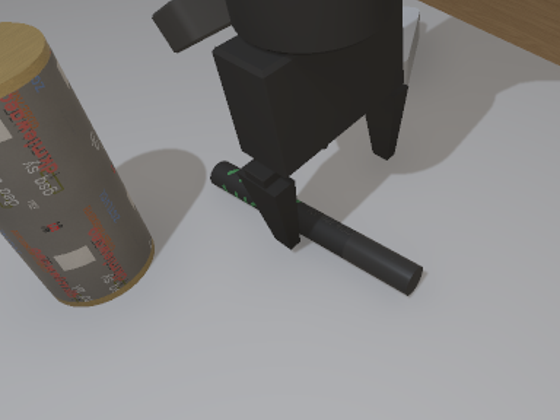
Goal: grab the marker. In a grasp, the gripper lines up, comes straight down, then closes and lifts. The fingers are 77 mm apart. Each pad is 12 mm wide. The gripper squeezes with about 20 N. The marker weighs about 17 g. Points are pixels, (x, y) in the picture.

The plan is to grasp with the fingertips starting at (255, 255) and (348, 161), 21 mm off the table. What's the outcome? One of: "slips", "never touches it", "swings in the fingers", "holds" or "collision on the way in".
never touches it
